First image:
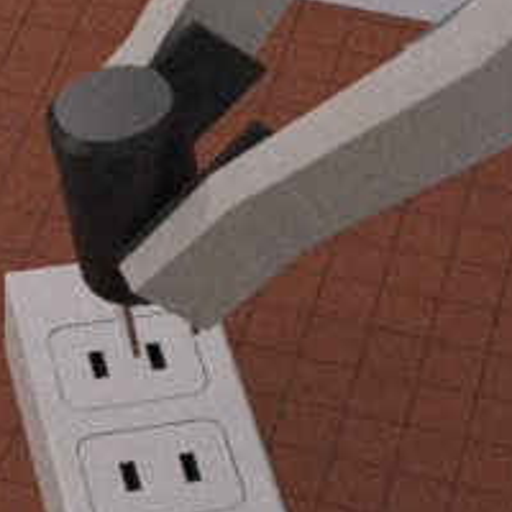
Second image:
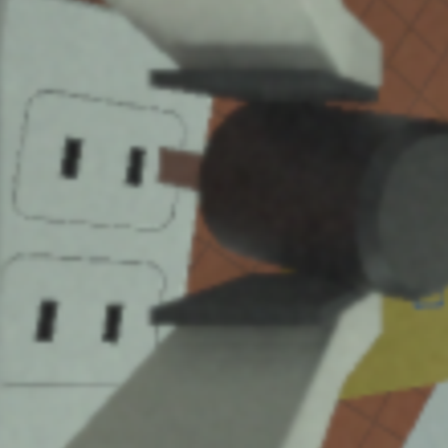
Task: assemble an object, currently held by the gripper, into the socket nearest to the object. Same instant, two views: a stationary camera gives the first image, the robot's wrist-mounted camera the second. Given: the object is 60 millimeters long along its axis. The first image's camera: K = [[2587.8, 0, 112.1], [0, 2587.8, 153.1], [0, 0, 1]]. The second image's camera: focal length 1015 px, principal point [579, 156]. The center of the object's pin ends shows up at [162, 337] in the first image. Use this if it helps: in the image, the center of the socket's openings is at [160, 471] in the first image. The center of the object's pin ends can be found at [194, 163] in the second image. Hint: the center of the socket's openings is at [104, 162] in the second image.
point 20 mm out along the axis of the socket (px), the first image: [163, 406]
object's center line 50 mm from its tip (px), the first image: [121, 142]
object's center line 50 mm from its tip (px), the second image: [390, 202]
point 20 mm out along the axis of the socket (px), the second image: [143, 162]
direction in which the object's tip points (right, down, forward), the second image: [-0.80, -0.11, 0.59]
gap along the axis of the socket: 40 mm
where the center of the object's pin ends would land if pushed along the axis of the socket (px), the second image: [108, 162]
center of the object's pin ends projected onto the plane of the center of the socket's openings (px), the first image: [156, 472]

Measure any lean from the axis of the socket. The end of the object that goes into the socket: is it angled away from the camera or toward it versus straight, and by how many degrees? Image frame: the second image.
Toward the camera, 9°

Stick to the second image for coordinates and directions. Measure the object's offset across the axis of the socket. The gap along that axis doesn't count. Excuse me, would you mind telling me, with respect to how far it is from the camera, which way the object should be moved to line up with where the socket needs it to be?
Nearer the camera

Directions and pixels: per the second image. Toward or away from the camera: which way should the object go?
Toward the camera

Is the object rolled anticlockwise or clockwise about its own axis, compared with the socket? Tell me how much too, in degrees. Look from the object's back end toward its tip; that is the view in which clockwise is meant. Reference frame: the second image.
anticlockwise, 8 degrees

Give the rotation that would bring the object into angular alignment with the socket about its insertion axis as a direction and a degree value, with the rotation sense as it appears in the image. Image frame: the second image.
clockwise 8 deg

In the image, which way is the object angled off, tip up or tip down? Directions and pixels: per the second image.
Tip up

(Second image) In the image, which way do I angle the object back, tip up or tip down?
Tip down

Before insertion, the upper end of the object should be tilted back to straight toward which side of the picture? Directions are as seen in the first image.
Right

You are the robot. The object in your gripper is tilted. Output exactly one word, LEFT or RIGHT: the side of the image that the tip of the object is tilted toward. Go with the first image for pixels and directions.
RIGHT
